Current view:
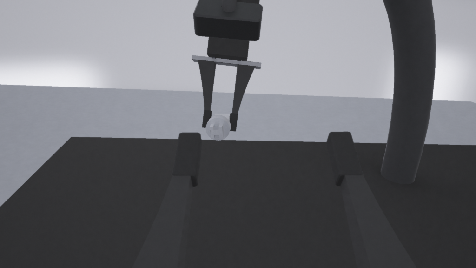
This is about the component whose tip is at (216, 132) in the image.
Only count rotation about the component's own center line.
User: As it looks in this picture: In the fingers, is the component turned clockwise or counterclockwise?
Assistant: counterclockwise
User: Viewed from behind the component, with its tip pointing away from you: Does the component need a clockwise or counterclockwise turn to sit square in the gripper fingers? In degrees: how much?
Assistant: counterclockwise, 9.2 degrees
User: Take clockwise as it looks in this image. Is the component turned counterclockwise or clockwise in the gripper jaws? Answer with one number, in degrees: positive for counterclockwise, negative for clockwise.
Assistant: 9.2
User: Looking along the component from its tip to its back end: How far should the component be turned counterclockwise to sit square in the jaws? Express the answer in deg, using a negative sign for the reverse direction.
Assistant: -9.2
